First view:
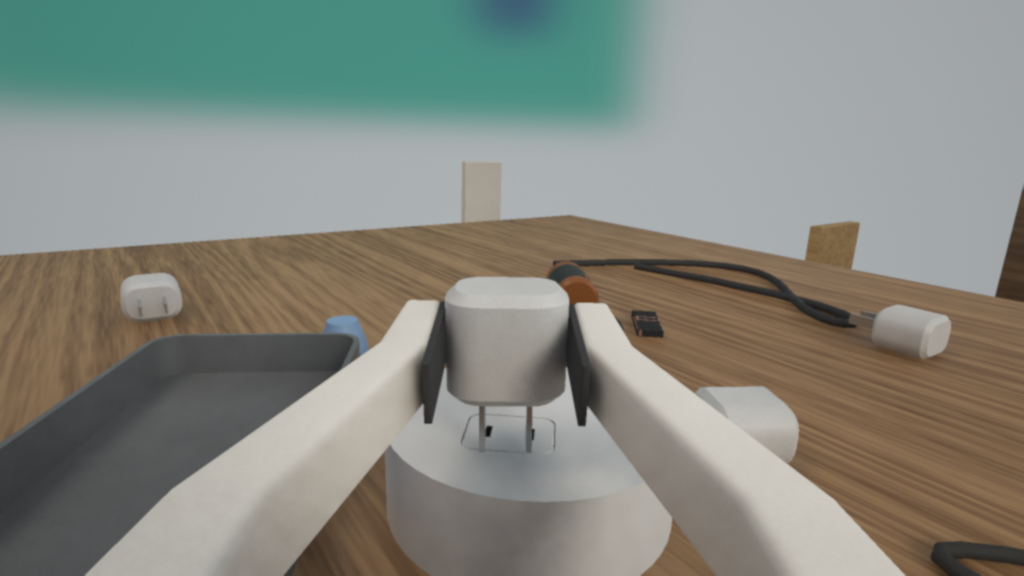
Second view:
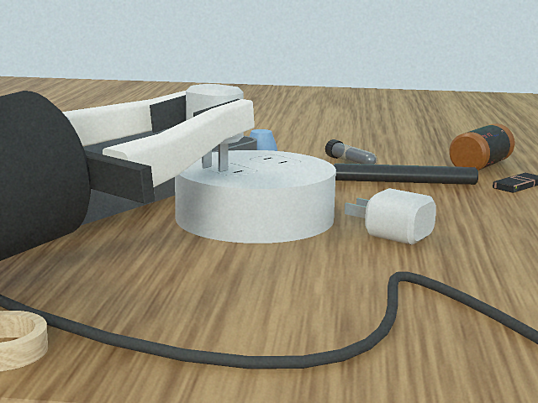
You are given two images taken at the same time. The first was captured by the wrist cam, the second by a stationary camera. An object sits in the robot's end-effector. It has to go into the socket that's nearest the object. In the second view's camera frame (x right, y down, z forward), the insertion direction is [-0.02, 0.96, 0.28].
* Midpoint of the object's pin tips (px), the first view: x=505, y=447
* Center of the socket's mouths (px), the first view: x=509, y=432
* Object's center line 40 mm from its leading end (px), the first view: x=507, y=307
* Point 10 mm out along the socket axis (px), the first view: x=510, y=401
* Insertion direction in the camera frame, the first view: [-0.03, 0.97, 0.26]
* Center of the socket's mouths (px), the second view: x=230, y=169
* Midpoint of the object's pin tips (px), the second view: x=215, y=169
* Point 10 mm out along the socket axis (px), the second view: x=230, y=152
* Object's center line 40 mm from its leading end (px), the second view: x=214, y=97
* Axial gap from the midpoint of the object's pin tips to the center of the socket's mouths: 1.9 mm
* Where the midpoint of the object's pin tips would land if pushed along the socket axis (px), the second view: x=215, y=172
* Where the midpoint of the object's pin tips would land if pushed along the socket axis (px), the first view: x=505, y=453

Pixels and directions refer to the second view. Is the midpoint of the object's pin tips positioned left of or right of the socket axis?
Left

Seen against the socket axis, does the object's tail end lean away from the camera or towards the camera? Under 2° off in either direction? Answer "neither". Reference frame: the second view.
neither

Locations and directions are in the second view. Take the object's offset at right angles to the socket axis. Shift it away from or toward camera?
Away

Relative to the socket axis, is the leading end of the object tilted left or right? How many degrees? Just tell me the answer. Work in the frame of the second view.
0°

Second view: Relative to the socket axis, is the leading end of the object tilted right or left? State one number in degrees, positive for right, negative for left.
0

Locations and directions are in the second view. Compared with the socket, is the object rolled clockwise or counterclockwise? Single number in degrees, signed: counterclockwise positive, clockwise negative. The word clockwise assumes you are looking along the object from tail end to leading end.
5

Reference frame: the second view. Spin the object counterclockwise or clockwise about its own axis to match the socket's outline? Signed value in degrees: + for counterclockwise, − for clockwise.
-5

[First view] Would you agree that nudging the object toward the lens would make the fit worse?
Yes

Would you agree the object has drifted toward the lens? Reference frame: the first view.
Yes
